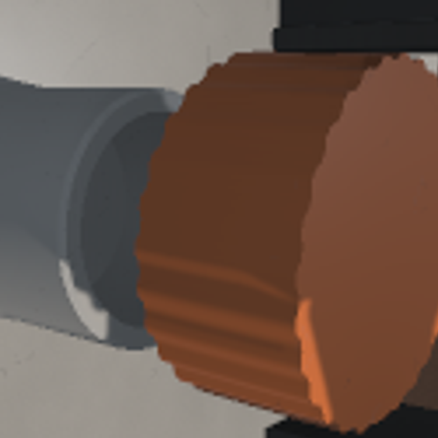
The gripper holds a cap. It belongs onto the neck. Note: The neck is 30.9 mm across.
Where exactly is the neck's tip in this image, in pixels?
(158, 220)

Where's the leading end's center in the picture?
(250, 224)

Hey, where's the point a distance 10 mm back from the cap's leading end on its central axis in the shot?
(331, 236)

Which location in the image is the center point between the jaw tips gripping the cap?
(309, 235)

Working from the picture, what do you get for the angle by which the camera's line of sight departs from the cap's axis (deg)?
56

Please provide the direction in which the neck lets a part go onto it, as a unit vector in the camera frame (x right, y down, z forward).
[-0.73, -0.02, 0.68]

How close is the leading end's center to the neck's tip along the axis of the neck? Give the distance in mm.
12 mm

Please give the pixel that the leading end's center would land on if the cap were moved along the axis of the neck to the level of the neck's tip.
(162, 213)

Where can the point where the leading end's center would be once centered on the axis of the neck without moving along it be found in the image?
(247, 231)

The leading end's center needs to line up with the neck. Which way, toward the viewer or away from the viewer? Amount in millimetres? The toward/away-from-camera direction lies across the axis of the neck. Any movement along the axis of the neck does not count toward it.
0 mm

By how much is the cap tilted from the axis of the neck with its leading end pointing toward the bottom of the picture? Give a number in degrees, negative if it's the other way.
-2

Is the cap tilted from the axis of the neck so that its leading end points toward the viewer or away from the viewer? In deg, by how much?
0 degrees
